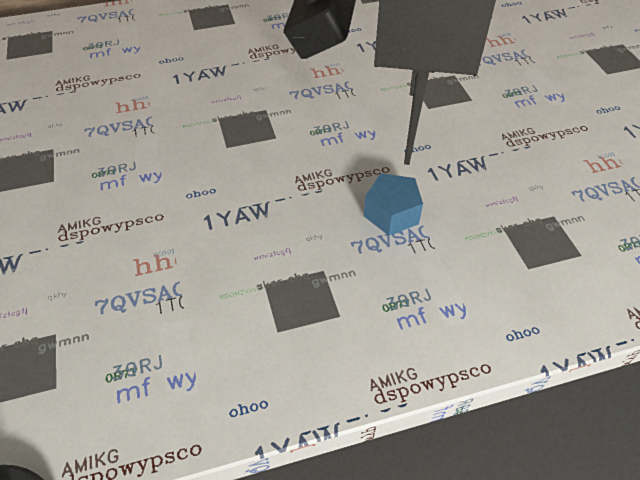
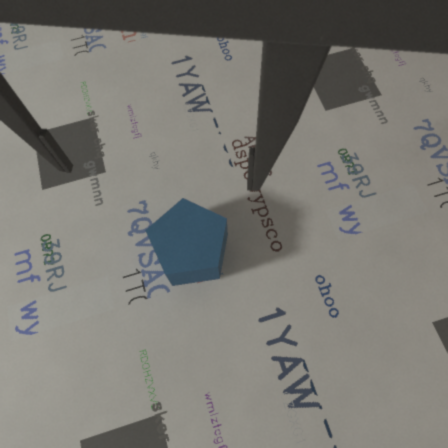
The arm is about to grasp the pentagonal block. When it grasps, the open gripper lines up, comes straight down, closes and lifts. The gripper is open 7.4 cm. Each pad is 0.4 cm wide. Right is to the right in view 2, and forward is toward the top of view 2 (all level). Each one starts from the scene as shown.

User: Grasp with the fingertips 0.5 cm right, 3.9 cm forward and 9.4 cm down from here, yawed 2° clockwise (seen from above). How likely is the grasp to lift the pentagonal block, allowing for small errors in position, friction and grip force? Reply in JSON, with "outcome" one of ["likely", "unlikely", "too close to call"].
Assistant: {"outcome": "unlikely"}

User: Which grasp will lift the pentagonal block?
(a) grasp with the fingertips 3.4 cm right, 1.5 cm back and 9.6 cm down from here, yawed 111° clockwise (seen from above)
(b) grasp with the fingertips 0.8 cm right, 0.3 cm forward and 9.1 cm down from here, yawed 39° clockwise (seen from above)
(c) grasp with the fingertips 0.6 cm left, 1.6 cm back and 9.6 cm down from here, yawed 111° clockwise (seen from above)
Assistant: (b)

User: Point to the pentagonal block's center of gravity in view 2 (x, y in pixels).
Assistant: (190, 244)

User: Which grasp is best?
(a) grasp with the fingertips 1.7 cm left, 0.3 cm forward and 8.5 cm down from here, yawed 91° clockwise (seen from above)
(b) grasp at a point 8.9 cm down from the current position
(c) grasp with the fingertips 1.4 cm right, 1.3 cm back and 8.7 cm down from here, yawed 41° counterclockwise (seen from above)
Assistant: (b)

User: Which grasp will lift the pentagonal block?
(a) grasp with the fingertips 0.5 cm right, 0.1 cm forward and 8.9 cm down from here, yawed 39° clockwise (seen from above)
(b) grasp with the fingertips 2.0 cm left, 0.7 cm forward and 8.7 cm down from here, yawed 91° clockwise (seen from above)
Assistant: (a)

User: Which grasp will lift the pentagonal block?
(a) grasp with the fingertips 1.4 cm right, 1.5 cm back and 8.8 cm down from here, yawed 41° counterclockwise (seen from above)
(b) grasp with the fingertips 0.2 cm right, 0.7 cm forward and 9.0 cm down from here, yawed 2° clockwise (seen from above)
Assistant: (b)

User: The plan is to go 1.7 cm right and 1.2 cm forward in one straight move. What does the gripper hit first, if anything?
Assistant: Nothing

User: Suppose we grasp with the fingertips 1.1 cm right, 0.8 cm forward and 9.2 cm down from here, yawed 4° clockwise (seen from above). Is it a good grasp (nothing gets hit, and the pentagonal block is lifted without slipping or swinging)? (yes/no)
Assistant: yes
